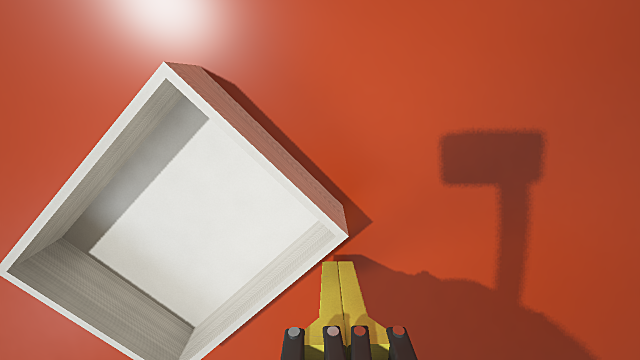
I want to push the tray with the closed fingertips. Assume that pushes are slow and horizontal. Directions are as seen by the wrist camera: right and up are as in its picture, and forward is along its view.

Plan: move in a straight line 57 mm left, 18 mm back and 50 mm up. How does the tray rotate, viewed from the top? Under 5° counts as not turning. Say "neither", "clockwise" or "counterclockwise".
counterclockwise

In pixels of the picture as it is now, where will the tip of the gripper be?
[226, 192]

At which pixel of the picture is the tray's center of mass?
[189, 230]
